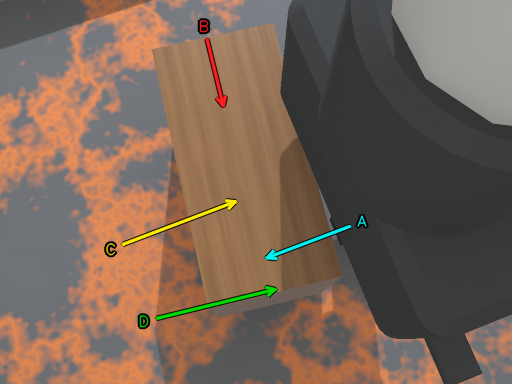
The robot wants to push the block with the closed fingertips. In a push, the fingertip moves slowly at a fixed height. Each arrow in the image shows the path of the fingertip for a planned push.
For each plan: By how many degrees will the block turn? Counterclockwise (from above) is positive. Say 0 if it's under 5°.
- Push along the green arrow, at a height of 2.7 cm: 28
